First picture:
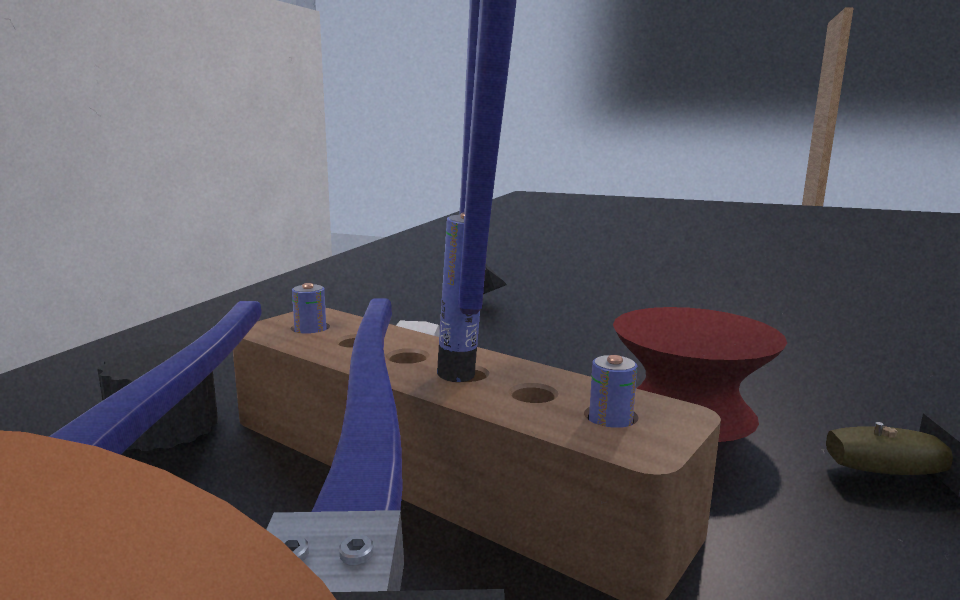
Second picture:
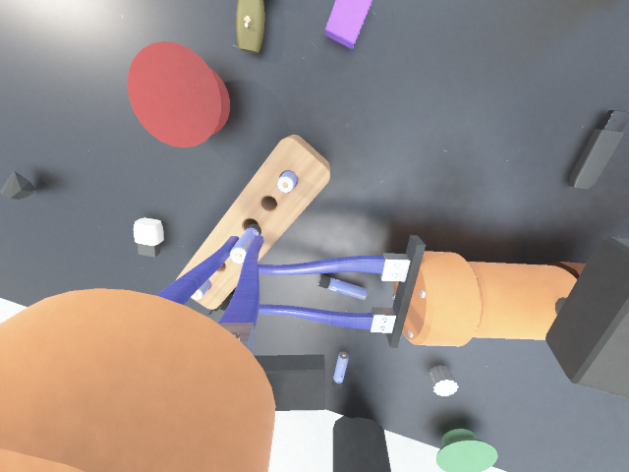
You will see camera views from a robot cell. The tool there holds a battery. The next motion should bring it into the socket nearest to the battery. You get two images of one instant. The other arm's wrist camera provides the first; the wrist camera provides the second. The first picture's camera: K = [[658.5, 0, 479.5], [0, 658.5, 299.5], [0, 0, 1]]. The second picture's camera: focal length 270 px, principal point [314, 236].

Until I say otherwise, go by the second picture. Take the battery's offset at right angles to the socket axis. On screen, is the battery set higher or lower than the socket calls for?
lower
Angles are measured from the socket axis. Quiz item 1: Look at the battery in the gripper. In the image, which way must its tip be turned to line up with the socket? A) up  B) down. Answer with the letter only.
A
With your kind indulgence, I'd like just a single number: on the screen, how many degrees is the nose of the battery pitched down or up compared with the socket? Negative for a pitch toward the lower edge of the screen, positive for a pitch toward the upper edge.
-4°
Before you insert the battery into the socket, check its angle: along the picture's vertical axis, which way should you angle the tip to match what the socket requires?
Up
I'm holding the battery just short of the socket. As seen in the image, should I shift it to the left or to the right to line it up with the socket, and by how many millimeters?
To the left, 2.6 mm
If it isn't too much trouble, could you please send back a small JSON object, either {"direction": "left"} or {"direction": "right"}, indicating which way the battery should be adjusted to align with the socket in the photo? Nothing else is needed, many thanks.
{"direction": "left"}
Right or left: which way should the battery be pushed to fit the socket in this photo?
It should be pushed to the left.
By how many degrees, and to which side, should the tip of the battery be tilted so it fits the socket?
3° to the right
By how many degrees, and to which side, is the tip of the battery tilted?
3° to the left
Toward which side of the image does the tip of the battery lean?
Left
